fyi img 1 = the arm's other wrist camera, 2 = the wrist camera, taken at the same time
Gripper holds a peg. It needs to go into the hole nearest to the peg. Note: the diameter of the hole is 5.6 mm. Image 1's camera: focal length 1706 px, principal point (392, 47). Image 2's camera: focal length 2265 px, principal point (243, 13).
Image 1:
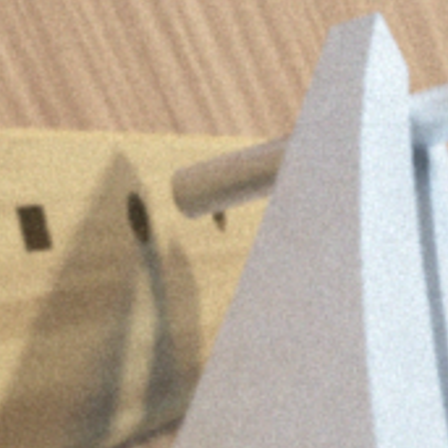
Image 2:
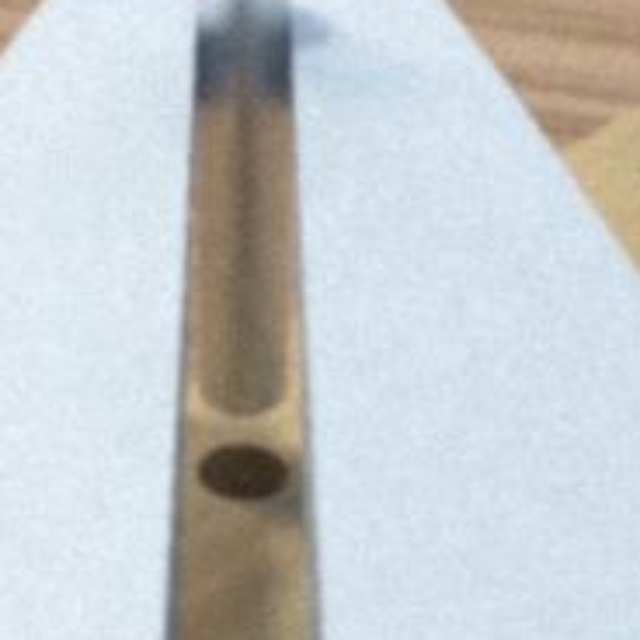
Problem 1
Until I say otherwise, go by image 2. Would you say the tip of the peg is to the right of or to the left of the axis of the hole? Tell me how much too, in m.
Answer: left, 0.0002 m

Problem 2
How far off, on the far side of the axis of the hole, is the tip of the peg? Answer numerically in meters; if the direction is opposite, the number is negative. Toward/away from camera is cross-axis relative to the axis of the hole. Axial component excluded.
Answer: 0.0016

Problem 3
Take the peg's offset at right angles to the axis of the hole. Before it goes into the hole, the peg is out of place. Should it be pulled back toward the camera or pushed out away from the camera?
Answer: Pulled back

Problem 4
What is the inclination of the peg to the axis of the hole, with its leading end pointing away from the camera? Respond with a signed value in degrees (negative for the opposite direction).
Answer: 0.1

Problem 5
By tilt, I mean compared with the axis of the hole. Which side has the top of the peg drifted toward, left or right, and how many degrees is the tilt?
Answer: Left, 2.2°

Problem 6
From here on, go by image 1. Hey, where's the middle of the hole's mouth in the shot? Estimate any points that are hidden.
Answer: (138, 218)

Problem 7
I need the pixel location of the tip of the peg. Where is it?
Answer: (181, 195)

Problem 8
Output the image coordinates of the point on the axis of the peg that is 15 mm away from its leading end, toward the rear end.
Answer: (316, 153)

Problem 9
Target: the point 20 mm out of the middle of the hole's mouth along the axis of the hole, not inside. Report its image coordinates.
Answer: (323, 167)

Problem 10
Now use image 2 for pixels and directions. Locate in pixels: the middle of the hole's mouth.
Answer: (242, 471)

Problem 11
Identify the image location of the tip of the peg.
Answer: (243, 395)

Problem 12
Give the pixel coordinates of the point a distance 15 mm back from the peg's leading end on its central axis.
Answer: (243, 180)

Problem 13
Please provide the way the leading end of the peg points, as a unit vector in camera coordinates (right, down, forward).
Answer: [0.00, 0.89, 0.45]

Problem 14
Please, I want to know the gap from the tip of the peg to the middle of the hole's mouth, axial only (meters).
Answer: 0.0045 m

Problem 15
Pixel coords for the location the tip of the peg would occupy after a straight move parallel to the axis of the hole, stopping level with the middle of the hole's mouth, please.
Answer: (240, 455)

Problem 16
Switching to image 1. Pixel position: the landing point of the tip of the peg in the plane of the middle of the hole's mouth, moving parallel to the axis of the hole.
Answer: (140, 206)

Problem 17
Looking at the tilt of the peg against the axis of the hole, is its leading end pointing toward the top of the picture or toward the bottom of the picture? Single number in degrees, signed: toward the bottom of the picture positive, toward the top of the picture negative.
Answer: 1.8

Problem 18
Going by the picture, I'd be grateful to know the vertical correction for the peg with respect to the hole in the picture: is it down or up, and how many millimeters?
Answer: Down, 1.1 mm

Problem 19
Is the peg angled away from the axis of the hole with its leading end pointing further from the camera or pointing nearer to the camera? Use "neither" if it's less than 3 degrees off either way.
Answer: neither
